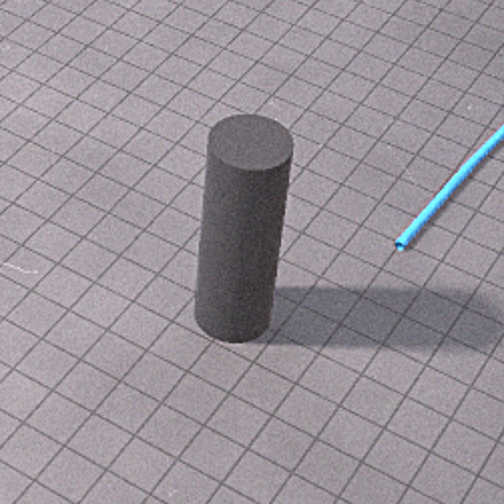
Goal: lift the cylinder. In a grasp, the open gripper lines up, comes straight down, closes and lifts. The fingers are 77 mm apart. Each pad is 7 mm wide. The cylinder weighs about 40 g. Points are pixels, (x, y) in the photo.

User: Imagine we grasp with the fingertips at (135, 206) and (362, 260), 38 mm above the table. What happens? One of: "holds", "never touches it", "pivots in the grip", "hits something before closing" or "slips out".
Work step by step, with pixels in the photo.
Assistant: Way in: clear.
The fingers overlap it by 41 mm from their tips.
Width at the pads: 26 mm
Once gripped, the pads press on it head-on.
Weight: about 40 g
Center of mass: (241, 232), 2 mm horizontally from the middle of where it's gripped
The pads can hold that.
Answer: holds
